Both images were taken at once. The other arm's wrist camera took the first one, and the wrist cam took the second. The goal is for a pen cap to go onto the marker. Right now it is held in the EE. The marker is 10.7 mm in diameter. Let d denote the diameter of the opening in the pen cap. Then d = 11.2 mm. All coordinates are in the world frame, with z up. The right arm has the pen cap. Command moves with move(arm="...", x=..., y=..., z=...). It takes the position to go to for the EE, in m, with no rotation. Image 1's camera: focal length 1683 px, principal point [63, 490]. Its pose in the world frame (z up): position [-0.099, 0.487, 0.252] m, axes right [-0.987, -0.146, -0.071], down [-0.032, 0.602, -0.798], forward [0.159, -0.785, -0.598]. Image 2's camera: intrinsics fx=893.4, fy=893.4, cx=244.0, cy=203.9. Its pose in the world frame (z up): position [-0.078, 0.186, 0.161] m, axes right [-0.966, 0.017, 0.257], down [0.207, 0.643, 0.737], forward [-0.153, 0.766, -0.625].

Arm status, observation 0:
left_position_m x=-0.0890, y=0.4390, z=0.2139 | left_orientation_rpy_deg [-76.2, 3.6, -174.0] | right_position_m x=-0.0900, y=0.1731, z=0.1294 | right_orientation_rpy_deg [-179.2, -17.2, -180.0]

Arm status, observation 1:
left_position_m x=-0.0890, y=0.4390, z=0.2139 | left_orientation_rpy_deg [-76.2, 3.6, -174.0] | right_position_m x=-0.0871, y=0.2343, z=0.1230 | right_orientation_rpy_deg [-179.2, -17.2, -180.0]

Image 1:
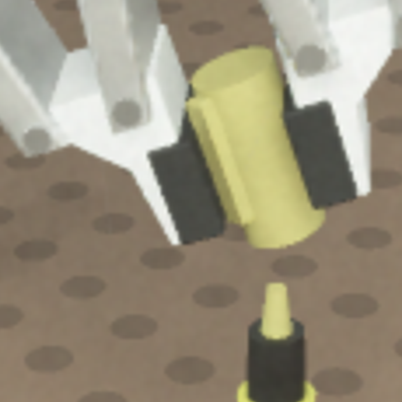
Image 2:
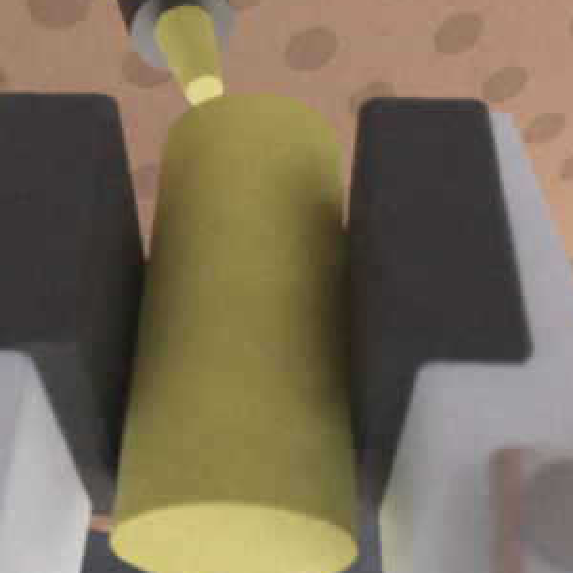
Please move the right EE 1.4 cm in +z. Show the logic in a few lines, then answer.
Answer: Now at x=-0.0871, y=0.2343, z=0.1230
Move by x=0.0000, y=0.0000, z=0.0140
x: -0.0871 + 0.0000 = -0.0871
y: 0.2343 + 0.0000 = 0.2343
z: 0.1230 + 0.0140 = 0.1370
Answer: move(arm="right", x=-0.0871, y=0.2343, z=0.1370)

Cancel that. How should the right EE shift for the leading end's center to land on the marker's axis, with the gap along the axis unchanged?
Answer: move(arm="right", x=-0.0857, y=0.2366, z=0.1230)
